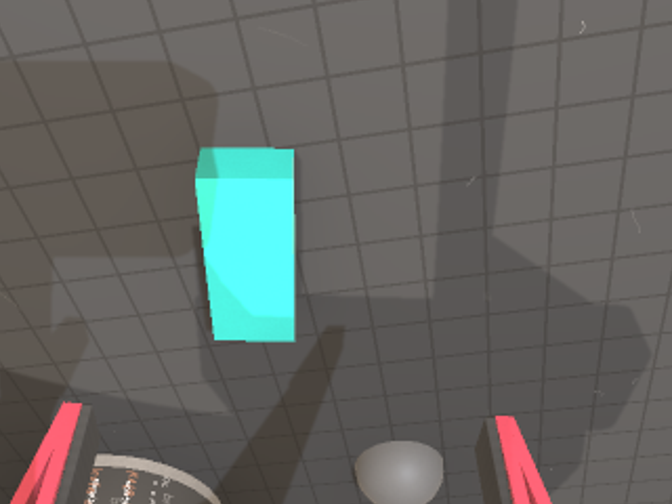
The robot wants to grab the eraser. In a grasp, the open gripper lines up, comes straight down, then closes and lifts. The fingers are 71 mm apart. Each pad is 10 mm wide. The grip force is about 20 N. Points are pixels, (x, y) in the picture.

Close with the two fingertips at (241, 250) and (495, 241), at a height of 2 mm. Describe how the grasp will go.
A finger hits the eraser on the way in.
